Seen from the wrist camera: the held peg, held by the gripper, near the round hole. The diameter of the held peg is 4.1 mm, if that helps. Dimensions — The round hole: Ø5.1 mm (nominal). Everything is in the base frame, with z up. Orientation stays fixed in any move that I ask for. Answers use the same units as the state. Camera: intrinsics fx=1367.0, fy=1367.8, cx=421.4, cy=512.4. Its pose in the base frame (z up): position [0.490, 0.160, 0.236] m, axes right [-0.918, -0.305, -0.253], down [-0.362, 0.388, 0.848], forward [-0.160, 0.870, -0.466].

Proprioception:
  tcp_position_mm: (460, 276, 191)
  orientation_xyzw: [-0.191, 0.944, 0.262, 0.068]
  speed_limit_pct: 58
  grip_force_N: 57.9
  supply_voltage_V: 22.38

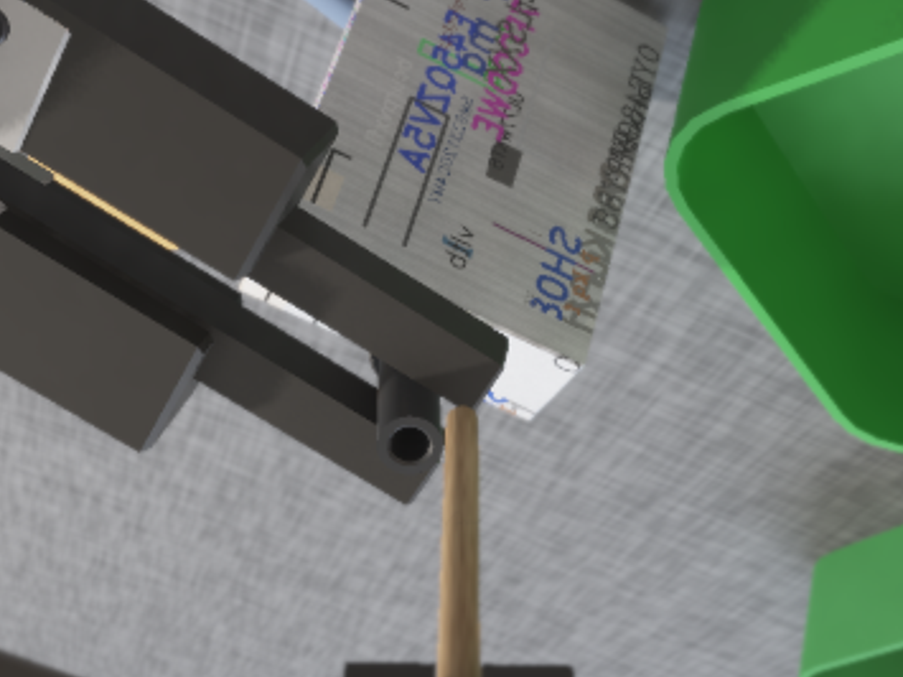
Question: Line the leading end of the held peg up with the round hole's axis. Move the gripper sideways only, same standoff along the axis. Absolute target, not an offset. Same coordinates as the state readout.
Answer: (464, 282, 195)
